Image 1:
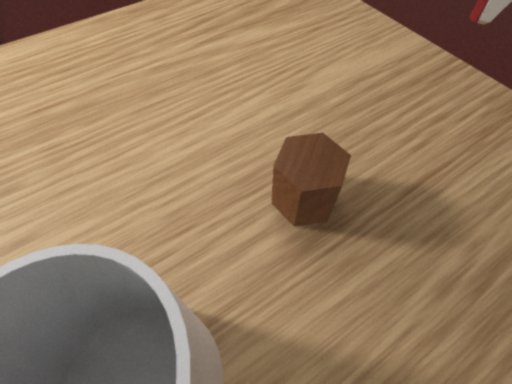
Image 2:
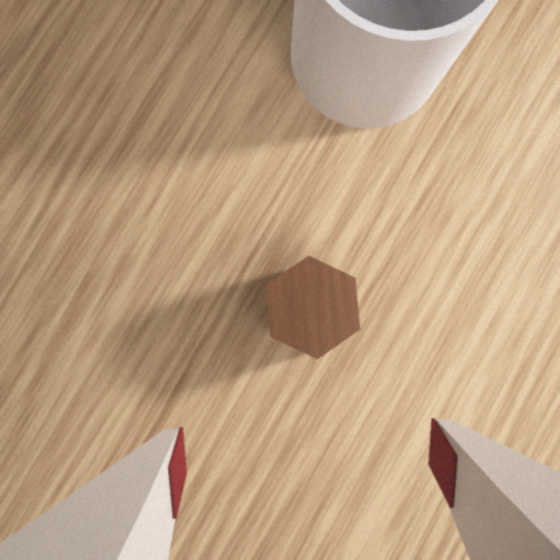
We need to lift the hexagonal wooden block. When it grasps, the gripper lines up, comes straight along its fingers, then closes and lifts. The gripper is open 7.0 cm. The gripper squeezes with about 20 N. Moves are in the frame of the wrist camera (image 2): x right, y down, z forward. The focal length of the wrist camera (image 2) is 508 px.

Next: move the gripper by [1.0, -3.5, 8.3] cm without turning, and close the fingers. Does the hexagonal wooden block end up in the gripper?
Yes

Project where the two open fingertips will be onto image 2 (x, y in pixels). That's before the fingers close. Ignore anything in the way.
[242, 310] and [397, 305]
